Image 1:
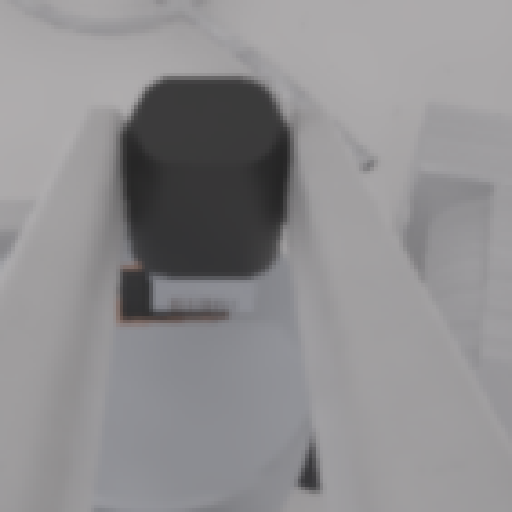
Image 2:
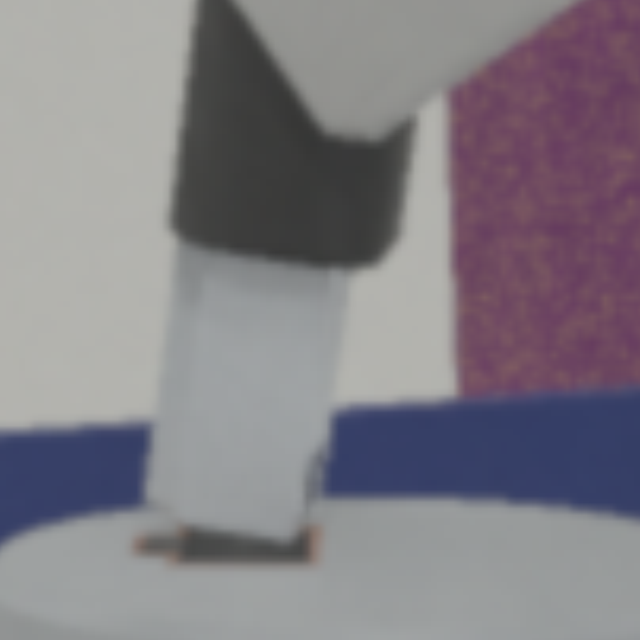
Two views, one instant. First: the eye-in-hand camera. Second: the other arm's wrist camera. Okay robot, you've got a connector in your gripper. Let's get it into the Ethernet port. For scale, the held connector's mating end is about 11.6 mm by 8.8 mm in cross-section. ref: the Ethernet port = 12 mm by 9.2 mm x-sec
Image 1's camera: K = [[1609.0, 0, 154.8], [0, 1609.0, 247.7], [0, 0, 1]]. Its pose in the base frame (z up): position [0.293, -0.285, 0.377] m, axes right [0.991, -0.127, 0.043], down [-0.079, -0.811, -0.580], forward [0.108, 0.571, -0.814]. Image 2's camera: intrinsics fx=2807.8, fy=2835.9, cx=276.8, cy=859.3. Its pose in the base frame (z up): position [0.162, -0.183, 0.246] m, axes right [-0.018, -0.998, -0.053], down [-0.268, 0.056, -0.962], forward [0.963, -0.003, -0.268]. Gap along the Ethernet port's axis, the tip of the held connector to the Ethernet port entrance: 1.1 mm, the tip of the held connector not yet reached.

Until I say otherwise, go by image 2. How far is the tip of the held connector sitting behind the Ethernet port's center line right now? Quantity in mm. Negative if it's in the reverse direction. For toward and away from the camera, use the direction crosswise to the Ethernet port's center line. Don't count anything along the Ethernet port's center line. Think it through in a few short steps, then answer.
Image 2: tip at [247, 513], Ethernet port at [246, 545]
Image 1: tip at [203, 285], Ethernet port at [170, 292]
Let g be the gap along the axis, d the offset away from image 2's camera, and s the offset to the right in image 2
s ≈ 0.1 mm
In image 2 it looks 1.8 mm out along the axis: 0.99 g + 0.17 d = 1.8
In image 1 it looks 3.8 mm across the axis (right is positive): 0.98 d + 0.2 s = 3.8
Solving: g = 1.2 mm, d = 3.9 mm
Answer: 3.9

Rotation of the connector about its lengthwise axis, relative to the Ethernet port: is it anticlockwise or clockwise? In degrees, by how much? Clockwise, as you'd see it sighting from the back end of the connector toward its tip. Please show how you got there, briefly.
Across its tip, its midline runs from [171, 500] to [325, 526]
Matched to the Ethernet port, that would run from [170, 501] to [325, 524]
So it's rolled about 6° clockwise
Answer: Clockwise, 6 deg

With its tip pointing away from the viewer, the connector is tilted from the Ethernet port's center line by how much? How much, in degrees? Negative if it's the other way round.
4

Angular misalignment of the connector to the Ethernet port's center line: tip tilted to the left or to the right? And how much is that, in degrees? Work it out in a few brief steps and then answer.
Tip at [247, 513]
20 mm back along its center line: [297, 147]
If it were straight, that would be at [247, 141]
The difference has a component of 49.8 px to the right
At about 18.57 px/mm, that's 49.8 / 18.57 = 2.7 mm
Its back end leans asin(2.7 / 20) = 8° that way, so its tip points to the left
Answer: Left, 8 deg
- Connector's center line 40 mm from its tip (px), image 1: [206, 120]
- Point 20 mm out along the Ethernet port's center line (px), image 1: [179, 196]
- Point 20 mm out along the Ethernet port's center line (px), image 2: [246, 166]
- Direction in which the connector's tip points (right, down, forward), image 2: [-0.14, 0.93, 0.35]
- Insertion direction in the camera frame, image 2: [0.00, 0.96, 0.28]
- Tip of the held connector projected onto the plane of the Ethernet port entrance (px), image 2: [247, 533]
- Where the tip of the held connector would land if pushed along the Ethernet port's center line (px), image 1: [203, 290]
